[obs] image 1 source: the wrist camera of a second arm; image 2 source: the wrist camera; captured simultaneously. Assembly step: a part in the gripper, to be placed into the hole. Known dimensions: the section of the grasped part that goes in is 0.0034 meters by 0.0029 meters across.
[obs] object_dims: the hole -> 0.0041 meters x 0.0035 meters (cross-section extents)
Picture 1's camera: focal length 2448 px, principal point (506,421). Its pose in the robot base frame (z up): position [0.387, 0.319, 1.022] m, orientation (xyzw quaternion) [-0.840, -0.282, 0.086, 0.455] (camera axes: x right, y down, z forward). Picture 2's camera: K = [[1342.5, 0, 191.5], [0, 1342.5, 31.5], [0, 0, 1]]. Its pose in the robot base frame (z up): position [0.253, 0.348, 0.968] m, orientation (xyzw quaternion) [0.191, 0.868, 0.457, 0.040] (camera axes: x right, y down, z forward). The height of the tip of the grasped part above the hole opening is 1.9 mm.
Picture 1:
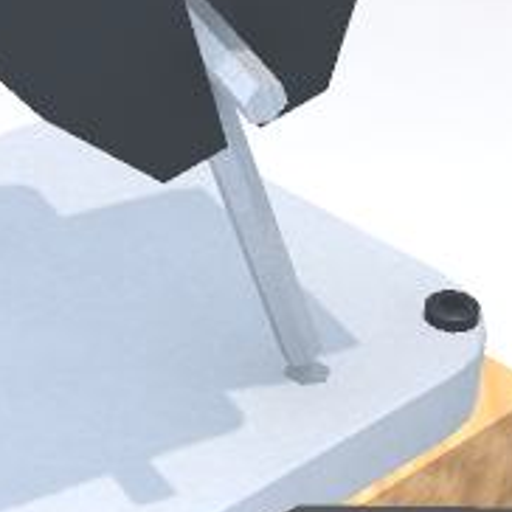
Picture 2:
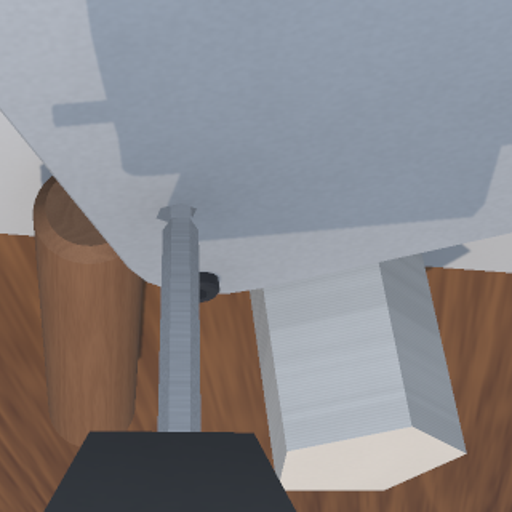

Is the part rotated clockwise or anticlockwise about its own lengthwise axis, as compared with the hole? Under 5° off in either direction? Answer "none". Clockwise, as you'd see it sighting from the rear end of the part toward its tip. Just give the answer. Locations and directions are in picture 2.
Clockwise
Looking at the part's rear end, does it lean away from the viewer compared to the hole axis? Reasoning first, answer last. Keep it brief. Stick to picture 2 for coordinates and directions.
If it were straight, the part would be seen about 63° from end-on
It's seen about 40° from end-on
Its rear end leans 63 - 40 = 23° toward the viewer, so its tip points away from the viewer
So: No
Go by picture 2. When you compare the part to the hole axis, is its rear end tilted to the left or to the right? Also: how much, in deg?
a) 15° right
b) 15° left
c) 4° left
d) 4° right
c
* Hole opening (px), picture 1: (307,371)
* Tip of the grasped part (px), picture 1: (302,352)
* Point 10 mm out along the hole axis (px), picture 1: (315,268)
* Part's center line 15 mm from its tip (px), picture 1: (257,232)
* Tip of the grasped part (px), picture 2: (180,228)
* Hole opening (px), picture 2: (176,213)
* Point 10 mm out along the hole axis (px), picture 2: (187,311)
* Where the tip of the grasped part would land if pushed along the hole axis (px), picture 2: (178,211)
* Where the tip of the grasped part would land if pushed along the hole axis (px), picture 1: (301,371)
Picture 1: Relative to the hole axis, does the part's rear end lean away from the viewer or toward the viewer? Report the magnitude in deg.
Toward, 18°
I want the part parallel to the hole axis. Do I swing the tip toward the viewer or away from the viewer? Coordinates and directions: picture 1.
Toward
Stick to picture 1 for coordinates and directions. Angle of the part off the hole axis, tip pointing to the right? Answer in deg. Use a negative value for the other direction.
16
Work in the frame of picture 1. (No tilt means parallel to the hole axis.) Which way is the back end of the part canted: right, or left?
It's canted left.
